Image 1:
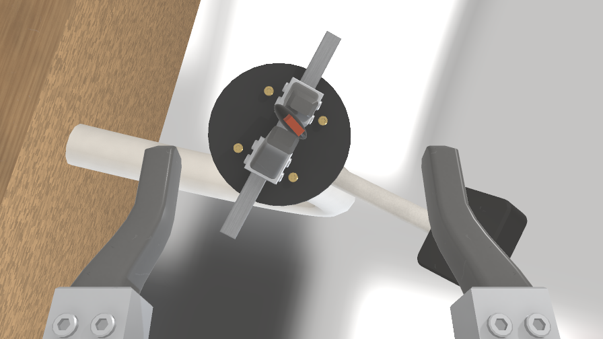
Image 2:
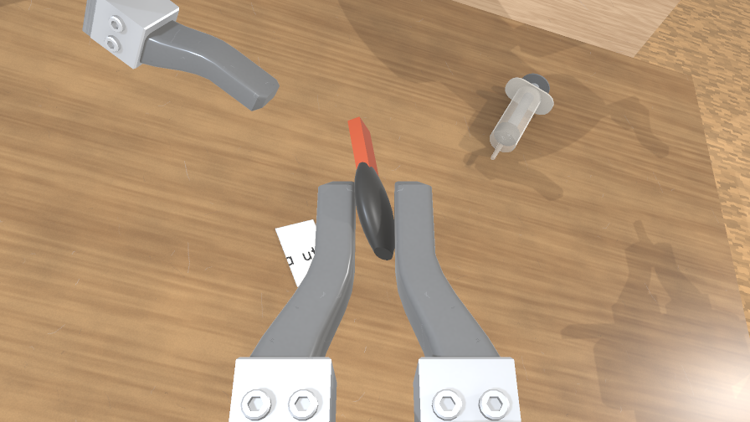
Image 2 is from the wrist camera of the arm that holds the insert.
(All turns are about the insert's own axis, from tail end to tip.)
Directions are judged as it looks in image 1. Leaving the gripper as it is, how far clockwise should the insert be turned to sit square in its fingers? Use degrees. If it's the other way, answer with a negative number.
-19
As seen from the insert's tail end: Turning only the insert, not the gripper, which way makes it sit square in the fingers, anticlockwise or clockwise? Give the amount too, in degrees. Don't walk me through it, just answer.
Clockwise, 19°
